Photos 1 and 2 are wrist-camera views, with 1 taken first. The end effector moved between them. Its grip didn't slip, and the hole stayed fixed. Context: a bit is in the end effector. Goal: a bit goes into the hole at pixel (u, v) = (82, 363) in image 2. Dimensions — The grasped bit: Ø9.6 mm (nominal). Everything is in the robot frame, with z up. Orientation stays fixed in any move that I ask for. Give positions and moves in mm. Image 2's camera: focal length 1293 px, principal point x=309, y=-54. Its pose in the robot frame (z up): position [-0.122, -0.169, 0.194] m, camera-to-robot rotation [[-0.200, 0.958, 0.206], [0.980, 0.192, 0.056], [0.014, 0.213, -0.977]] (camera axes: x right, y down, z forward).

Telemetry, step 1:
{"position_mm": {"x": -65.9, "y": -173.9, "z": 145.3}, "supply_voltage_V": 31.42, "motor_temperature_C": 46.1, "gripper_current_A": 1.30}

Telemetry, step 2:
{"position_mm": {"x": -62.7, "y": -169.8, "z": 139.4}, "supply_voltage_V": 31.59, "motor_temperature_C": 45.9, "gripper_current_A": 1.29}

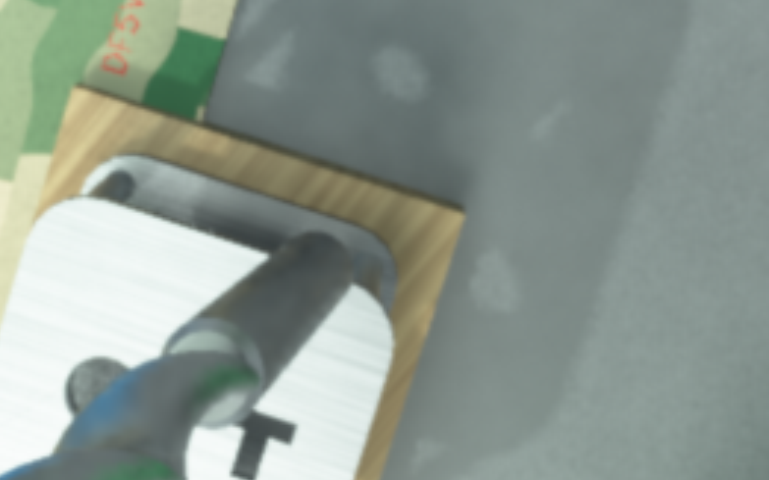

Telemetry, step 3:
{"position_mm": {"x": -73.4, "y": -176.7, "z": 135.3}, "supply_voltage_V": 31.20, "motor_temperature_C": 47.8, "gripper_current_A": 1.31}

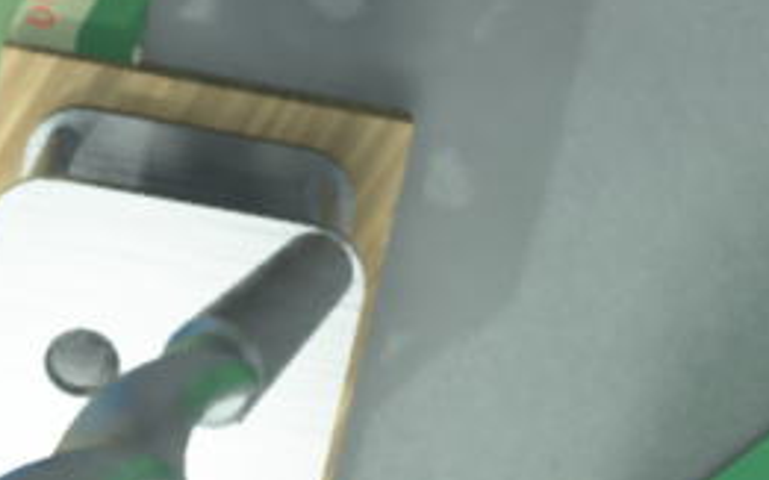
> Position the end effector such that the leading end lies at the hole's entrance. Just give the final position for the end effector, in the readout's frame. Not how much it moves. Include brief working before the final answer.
Now at {"x": -73.4, "y": -176.7, "z": 135.3}
Move by {"x": 25.8, "y": -27.0, "z": -12.4}
x: -73.4 + 25.8 = -47.6
y: -176.7 - 27.0 = -203.7
z: 135.3 - 12.4 = 122.9
Answer: {"x": -47.6, "y": -203.7, "z": 122.9}

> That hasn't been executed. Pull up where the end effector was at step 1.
{"x": -65.9, "y": -173.9, "z": 145.3}
